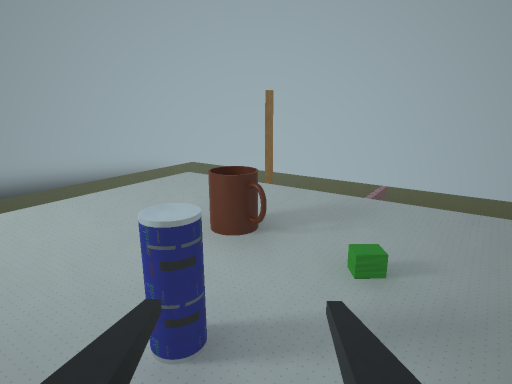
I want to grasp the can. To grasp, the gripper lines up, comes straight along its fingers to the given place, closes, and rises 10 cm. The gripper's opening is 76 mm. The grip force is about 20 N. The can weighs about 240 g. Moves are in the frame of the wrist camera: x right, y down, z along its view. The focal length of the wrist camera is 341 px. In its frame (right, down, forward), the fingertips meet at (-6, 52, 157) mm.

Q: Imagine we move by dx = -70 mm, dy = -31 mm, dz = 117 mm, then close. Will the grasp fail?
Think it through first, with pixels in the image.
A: Open fingertips: (114, 218) and (208, 219)
Their height above the table: 134 mm
Way in: clear.
The fingers overlap it by 5 mm from their tips.
They meet a corner or a slope.
That's too steep for friction to hold.
Answer: Yes

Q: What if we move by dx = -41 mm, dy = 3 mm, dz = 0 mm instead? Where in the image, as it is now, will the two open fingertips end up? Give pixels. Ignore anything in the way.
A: (73, 312) and (237, 314)

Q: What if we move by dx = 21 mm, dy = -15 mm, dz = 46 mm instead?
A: (217, 253) and (345, 254)
